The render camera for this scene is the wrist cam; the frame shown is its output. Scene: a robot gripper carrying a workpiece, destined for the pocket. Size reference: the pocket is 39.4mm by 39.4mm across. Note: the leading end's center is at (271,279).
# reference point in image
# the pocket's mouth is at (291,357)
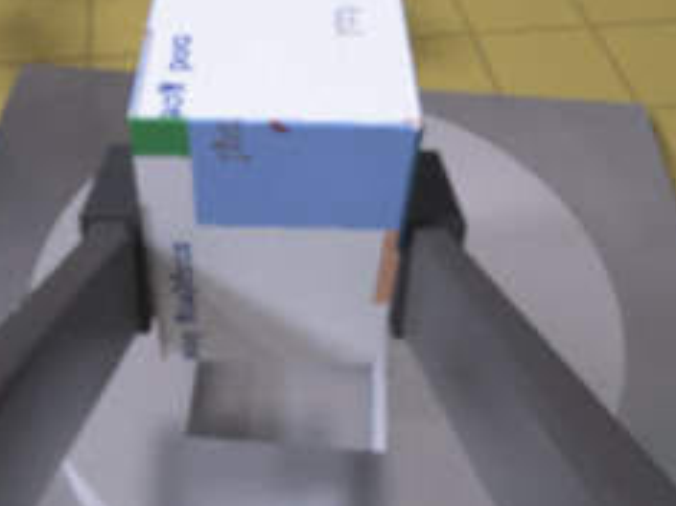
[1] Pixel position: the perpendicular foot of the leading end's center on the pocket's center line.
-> (296,282)
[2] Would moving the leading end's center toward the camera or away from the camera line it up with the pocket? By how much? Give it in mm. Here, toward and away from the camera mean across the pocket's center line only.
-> Toward, 0.4 mm
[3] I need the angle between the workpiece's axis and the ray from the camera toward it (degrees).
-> 40°
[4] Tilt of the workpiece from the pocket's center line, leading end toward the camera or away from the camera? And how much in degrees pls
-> Toward, 3°
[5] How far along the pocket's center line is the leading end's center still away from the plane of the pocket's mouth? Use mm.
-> 26.7 mm
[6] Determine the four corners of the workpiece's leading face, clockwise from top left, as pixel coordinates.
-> (183,208), (361,212), (374,362), (164,358)
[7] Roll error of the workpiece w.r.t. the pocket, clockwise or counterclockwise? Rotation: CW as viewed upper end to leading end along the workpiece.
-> Counterclockwise
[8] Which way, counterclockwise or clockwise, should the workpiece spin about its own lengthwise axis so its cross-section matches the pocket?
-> Clockwise
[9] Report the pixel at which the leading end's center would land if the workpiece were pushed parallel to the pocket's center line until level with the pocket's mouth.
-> (269,354)
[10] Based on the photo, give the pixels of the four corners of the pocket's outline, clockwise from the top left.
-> (210,276), (383,288), (385,451), (185,436)
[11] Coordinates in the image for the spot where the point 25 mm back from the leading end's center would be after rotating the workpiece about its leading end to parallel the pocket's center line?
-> (273,188)
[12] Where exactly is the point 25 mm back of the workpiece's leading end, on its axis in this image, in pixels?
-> (274,182)
